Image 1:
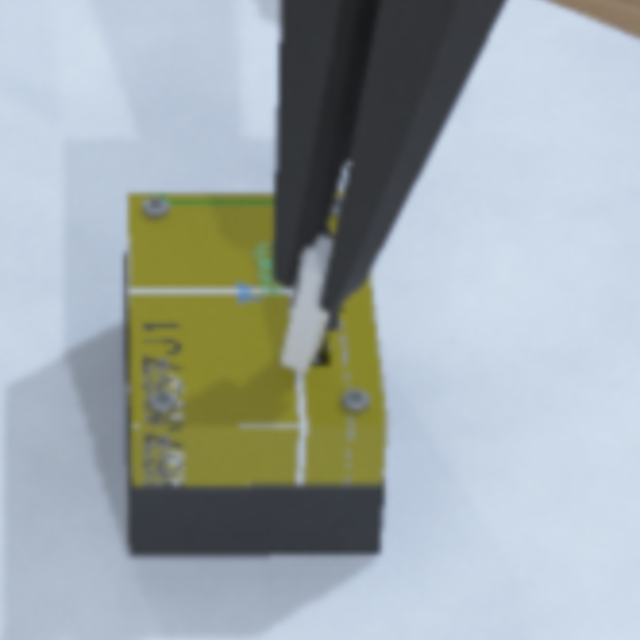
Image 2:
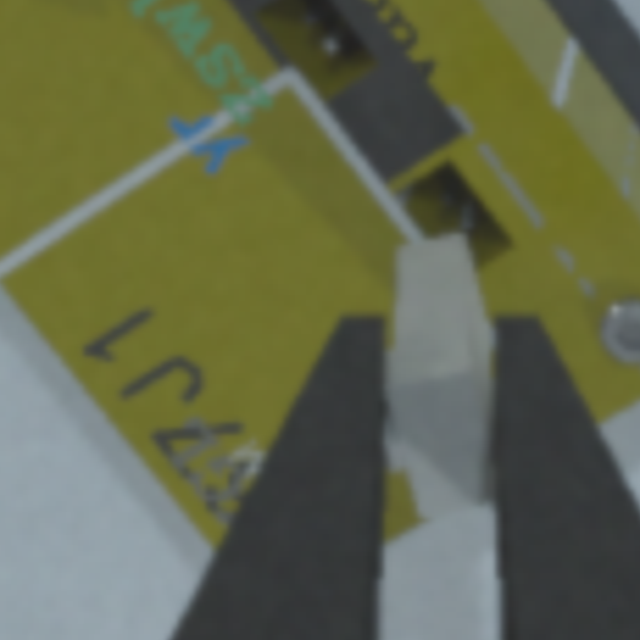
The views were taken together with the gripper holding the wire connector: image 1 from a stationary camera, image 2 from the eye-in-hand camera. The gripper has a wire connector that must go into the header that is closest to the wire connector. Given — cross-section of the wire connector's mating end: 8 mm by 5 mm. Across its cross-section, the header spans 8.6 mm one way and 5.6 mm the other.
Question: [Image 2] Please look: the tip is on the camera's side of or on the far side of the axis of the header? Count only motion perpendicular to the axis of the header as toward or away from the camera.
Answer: Far side
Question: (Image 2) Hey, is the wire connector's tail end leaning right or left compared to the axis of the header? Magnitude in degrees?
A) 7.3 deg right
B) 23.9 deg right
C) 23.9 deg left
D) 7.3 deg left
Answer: A
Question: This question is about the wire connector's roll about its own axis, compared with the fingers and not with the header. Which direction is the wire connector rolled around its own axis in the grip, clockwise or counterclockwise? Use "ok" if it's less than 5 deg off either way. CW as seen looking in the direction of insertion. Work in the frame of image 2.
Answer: Counterclockwise
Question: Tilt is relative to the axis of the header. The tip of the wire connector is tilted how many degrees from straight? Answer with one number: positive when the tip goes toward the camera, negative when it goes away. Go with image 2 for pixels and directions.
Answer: -4.3°
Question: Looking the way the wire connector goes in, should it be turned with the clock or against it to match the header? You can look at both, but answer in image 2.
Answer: Against it
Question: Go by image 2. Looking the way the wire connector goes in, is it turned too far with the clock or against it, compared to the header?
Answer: With it
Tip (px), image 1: [299, 355]
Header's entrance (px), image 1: [315, 349]
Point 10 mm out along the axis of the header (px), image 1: [317, 309]
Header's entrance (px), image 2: [454, 220]
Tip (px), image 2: [444, 285]
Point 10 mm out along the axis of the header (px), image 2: [434, 276]
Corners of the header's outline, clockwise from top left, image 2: [391, 195], [450, 157], [516, 246], [457, 282]
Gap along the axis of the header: 1.8 mm
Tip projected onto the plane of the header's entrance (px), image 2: [447, 275]
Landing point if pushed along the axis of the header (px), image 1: [299, 362]
